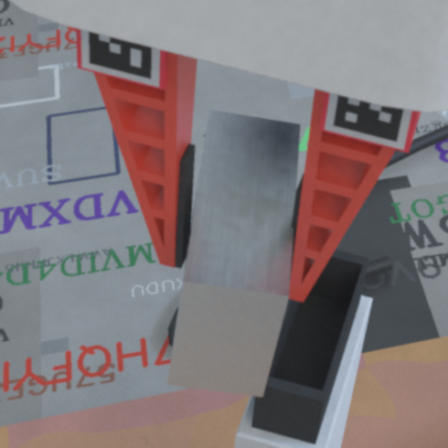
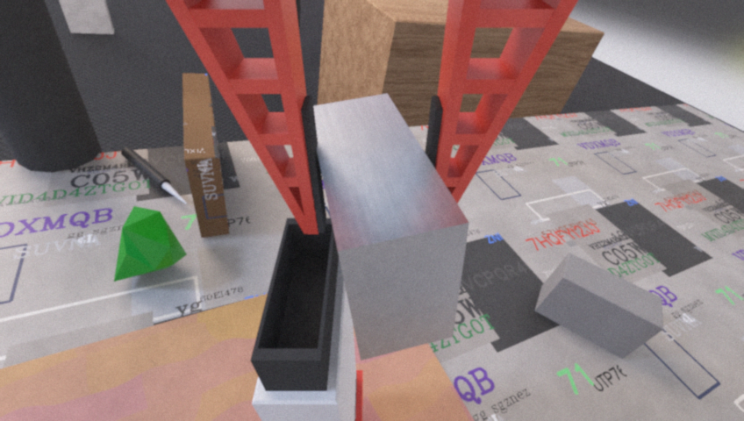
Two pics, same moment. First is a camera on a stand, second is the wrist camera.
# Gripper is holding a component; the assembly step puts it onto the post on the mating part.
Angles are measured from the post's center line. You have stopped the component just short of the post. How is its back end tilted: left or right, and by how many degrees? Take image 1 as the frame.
Right, 4°
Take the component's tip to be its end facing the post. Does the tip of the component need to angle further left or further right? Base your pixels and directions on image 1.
Further right
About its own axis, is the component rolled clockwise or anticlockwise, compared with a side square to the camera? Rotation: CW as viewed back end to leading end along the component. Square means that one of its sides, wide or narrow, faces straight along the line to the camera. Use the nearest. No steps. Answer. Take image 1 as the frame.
Anticlockwise
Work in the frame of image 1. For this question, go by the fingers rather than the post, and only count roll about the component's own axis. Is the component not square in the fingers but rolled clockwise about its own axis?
No
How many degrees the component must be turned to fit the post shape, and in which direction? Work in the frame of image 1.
13° clockwise
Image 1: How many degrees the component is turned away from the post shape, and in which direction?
13° counterclockwise
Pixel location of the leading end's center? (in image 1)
(225, 301)
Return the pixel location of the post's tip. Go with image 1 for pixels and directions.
(315, 317)
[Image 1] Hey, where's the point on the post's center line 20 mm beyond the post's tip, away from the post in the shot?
(325, 258)
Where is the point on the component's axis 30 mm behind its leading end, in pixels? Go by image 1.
(243, 211)
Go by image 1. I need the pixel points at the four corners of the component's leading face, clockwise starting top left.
(192, 215), (276, 227), (262, 397), (166, 385)
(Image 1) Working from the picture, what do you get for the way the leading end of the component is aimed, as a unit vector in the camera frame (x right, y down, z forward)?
[-0.21, 0.70, 0.68]
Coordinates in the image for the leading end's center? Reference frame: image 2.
(379, 262)
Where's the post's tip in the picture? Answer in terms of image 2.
(300, 276)
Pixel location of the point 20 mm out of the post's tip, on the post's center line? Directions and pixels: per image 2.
(288, 221)
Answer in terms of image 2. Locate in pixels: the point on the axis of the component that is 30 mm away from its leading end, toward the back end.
(371, 169)
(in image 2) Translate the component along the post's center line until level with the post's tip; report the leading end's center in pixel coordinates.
(379, 266)
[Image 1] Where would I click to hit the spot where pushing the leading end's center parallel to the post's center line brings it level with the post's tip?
(224, 305)
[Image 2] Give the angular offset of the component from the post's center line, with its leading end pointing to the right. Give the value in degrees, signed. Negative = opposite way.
4
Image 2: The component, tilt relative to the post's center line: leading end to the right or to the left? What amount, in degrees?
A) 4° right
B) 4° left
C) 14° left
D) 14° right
A
